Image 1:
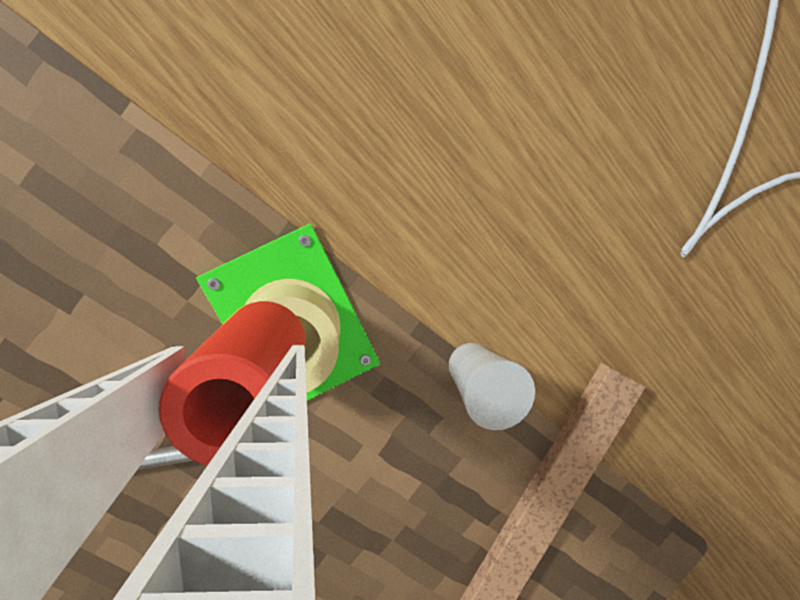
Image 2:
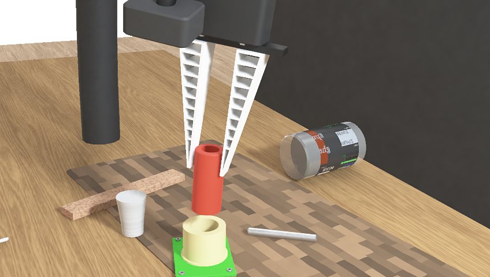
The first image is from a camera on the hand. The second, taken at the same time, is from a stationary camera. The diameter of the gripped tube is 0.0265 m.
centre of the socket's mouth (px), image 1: (286, 347)
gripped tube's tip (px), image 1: (265, 339)
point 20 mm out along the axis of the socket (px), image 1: (283, 364)
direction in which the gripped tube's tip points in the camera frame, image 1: [-0.09, -0.19, 0.98]
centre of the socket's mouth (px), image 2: (204, 224)
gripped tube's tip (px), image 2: (206, 208)
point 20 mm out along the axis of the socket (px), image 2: (204, 205)
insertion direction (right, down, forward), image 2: [-0.02, 0.94, 0.34]
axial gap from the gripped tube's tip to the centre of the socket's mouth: 22.5 mm
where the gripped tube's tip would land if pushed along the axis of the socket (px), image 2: (206, 230)
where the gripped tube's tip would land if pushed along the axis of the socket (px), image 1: (271, 323)
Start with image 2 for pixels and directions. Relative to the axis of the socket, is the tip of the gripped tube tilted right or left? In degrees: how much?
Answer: left, 4°
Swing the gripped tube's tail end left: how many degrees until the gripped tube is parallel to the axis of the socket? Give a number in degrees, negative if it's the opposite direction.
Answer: 4
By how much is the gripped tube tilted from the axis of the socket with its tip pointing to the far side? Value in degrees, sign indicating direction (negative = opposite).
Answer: 1
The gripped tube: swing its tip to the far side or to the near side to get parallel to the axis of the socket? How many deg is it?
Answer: near side, 1°
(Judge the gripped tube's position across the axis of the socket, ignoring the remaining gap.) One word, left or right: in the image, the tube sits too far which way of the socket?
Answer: right
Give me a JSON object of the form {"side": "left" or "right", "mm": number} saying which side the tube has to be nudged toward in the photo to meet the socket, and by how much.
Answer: {"side": "left", "mm": 1.7}
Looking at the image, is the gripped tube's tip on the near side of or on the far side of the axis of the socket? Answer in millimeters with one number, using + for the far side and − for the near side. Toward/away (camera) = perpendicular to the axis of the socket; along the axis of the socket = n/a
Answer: -11.1
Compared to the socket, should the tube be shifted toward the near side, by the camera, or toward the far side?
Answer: Toward the far side, 11.1 mm.
